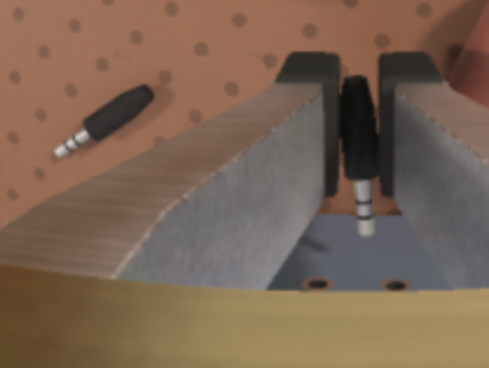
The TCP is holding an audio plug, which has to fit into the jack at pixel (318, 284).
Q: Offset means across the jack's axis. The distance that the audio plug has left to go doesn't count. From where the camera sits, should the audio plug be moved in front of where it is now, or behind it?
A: in front

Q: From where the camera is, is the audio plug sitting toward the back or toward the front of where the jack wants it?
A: back

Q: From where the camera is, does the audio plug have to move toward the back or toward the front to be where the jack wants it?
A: front

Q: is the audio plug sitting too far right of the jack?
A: yes

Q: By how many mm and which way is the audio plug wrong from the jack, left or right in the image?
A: 10.5 mm right

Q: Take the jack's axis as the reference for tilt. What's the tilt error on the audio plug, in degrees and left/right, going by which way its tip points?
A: 2.9° right
